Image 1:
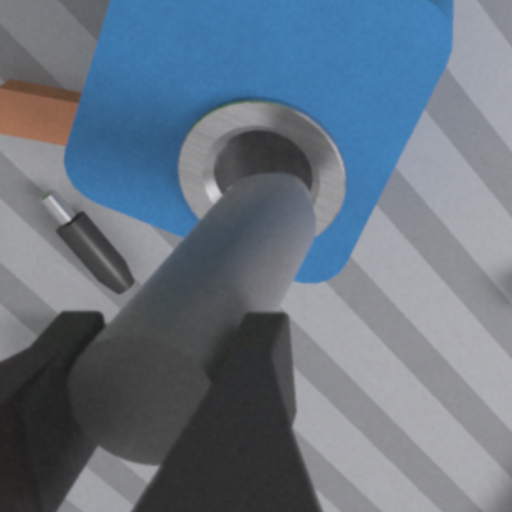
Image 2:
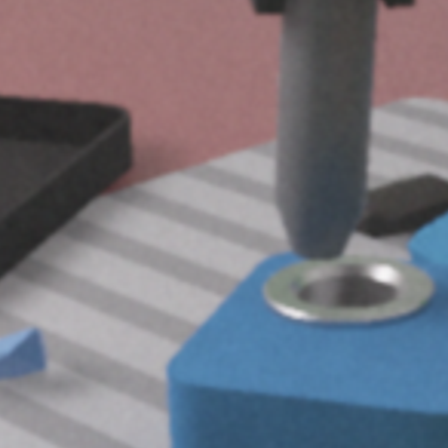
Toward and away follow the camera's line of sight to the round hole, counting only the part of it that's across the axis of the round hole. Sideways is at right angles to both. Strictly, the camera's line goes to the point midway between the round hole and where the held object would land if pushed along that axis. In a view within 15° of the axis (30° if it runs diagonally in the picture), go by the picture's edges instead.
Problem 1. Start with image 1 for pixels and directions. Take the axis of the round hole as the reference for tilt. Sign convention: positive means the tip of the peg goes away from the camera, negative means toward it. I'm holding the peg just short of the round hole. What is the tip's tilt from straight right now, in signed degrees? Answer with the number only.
4
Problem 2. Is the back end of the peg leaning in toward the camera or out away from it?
toward
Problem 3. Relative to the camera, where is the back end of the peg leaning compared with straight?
Toward the camera
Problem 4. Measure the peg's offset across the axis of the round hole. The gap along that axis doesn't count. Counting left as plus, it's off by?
-6.1 mm
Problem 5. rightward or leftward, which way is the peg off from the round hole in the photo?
rightward
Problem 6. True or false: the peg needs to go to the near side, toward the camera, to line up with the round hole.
False
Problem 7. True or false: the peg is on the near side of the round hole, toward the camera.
True
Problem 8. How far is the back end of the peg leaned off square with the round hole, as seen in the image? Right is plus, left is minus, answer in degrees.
-5°
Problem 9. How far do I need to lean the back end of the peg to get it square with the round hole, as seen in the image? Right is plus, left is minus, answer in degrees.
5°
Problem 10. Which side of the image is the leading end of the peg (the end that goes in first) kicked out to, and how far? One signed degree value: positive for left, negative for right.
-5°
